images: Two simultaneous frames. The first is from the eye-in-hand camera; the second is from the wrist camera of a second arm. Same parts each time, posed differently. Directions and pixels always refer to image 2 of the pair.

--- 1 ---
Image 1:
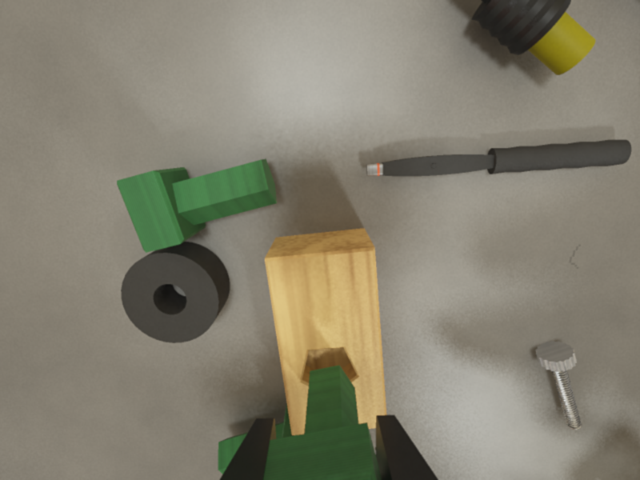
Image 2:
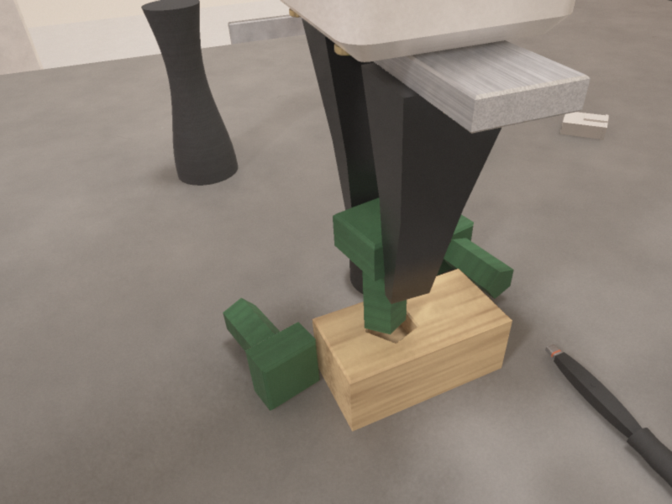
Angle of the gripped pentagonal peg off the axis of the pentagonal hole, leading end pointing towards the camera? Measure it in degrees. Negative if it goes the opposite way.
1
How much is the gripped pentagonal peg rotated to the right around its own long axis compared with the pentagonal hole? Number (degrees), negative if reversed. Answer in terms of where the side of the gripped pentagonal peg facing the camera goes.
8
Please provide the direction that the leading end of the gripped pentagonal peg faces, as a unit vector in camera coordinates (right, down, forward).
[0.05, 0.81, 0.59]
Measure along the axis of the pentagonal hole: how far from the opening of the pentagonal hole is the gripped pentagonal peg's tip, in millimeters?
3 mm

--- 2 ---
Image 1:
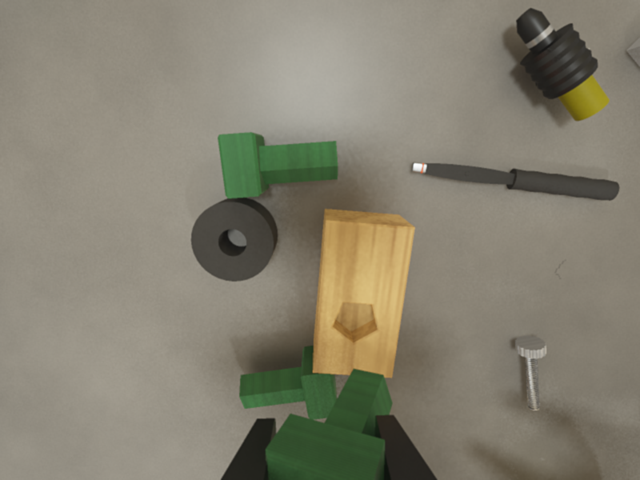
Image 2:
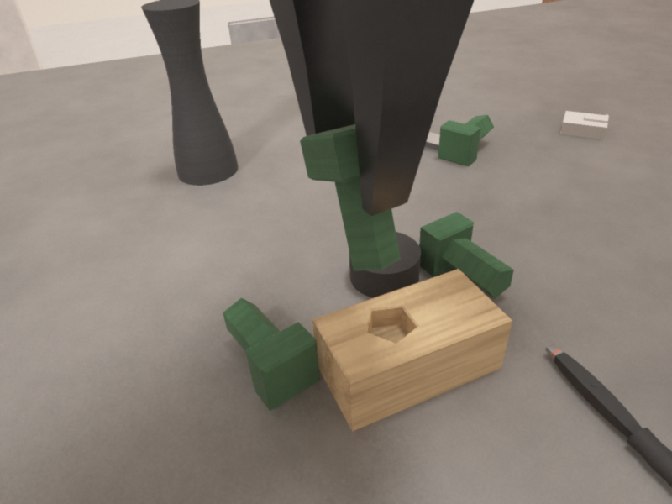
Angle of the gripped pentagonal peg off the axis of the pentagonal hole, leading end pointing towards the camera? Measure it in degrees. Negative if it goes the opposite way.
20
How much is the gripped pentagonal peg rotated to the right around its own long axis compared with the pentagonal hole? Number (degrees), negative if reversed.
6
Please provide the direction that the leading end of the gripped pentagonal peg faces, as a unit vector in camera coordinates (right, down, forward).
[0.21, 0.94, 0.28]
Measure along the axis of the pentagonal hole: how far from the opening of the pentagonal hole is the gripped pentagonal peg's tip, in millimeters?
30 mm

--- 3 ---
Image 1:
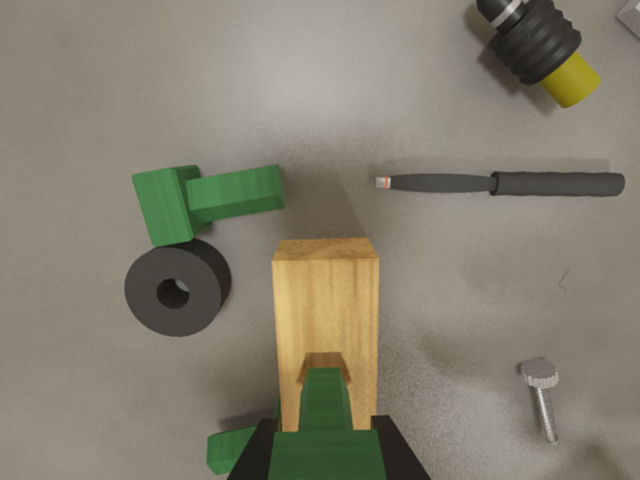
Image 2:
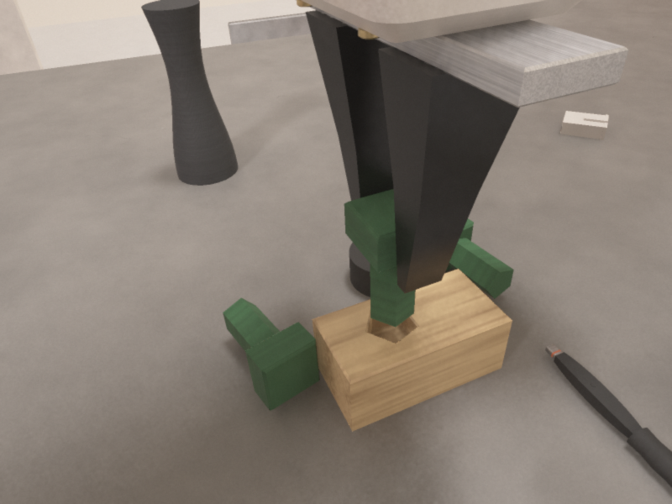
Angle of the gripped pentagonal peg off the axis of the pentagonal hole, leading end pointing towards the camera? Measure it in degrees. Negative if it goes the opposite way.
0
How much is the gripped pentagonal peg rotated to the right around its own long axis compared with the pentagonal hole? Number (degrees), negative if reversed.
0
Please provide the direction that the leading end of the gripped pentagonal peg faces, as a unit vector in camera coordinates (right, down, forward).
[0.05, 0.80, 0.60]
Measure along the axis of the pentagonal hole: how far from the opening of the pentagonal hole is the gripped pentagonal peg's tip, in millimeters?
6 mm
